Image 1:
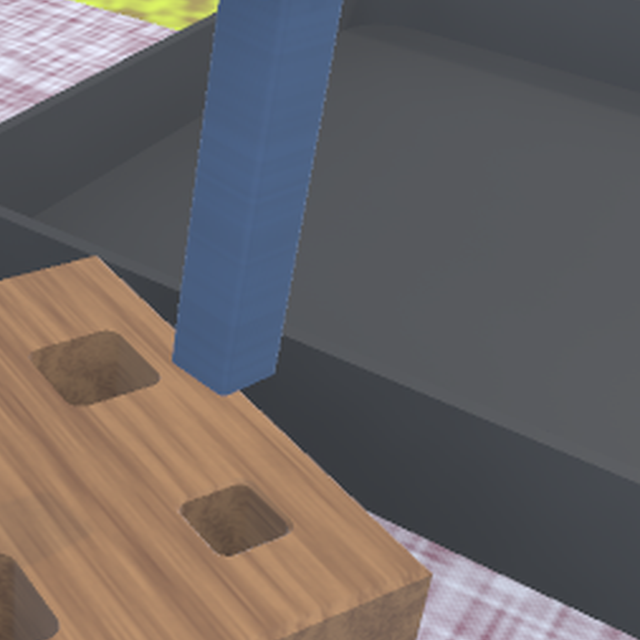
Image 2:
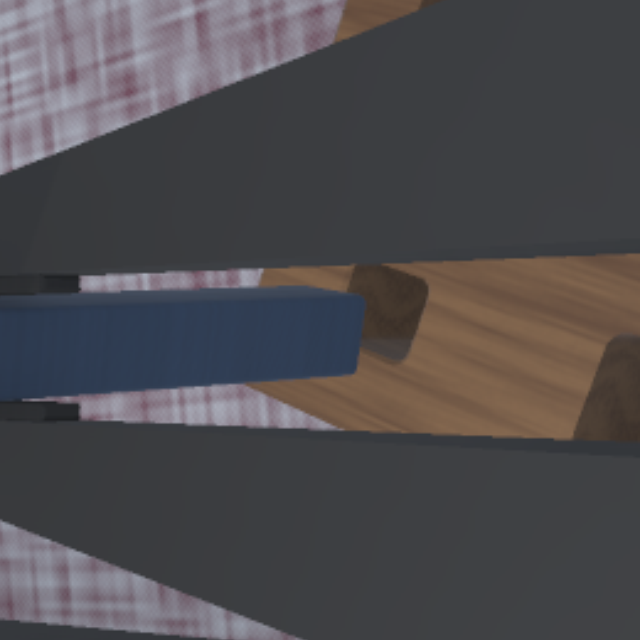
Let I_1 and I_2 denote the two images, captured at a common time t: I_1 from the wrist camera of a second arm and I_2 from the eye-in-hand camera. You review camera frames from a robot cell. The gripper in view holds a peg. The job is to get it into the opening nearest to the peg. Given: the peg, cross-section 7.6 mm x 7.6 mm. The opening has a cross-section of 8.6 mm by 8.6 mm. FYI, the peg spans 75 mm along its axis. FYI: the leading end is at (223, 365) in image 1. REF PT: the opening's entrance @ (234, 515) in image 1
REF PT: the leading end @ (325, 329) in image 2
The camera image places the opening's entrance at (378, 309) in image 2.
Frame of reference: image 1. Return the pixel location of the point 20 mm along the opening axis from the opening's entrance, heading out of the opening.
(255, 352)
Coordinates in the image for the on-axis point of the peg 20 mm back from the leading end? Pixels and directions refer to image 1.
(252, 180)
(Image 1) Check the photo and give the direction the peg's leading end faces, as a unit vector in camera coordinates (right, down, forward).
[-0.07, 0.83, 0.55]
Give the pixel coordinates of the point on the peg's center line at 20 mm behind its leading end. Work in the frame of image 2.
(180, 337)
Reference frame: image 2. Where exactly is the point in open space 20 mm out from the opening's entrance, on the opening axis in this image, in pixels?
(249, 306)
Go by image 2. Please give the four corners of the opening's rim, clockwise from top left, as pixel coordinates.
(355, 255), (429, 282), (401, 364), (329, 335)
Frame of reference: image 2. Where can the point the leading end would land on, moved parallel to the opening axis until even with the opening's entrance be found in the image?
(421, 330)
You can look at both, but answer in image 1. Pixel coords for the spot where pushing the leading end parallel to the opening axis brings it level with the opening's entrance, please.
(209, 484)
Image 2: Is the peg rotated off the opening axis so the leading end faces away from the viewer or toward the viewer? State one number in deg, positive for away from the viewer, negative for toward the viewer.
-1
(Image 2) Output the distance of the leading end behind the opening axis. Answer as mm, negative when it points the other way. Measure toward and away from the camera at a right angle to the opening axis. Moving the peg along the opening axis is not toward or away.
-5
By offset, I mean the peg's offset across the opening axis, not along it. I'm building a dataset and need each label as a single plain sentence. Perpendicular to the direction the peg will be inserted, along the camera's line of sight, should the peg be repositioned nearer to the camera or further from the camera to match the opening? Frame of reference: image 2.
It should be repositioned further from the camera.
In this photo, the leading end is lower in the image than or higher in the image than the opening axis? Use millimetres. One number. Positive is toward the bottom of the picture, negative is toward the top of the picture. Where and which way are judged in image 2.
2
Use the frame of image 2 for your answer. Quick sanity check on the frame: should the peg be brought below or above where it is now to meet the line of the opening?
Above
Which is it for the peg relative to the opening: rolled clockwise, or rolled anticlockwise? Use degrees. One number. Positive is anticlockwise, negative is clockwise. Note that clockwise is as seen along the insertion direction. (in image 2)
10
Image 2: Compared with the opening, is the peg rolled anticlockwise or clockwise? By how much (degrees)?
10° anticlockwise
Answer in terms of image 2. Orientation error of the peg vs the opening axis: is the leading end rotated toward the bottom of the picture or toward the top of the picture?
Up
